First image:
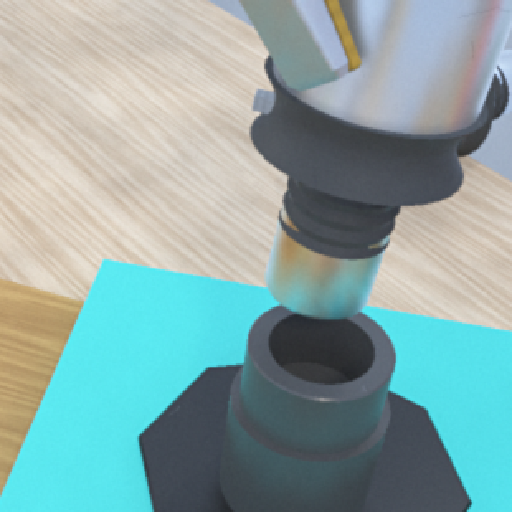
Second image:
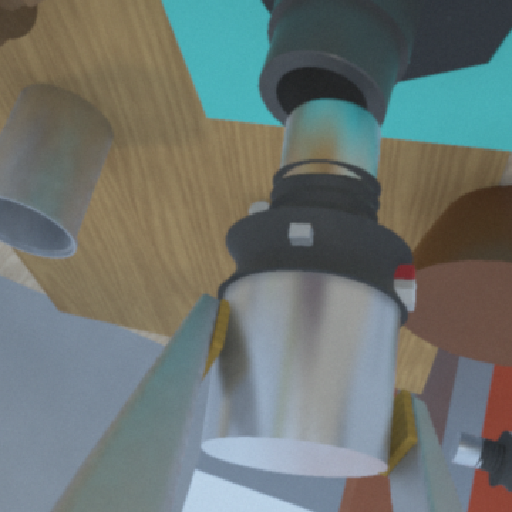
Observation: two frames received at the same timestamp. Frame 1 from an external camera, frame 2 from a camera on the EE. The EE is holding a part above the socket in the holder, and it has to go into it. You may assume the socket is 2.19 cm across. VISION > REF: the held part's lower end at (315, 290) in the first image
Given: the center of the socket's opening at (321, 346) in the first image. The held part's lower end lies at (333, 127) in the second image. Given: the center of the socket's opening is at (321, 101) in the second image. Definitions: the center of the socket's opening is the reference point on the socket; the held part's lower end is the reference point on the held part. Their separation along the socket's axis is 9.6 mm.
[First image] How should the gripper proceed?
Swing the part's rear end 4 deg to the left and 7 deg toward the viewer, pivoting on its tip. Shift the part 3.5 mm to the right and 5.6 mm toward the viewer. Then push it straight in.
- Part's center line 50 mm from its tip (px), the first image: (386, 48)
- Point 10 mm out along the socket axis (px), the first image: (329, 309)
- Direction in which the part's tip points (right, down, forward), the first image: [-0.15, 0.76, 0.63]
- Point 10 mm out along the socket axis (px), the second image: (311, 136)
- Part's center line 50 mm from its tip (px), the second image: (308, 339)
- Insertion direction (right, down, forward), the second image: [0.24, -0.91, 0.33]
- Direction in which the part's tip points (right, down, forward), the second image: [0.11, -0.96, 0.28]
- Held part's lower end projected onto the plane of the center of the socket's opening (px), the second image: (343, 93)
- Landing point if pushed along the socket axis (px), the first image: (308, 325)

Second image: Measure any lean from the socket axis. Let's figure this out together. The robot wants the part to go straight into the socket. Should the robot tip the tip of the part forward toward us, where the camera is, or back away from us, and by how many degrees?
Back away from us, 2 degrees.
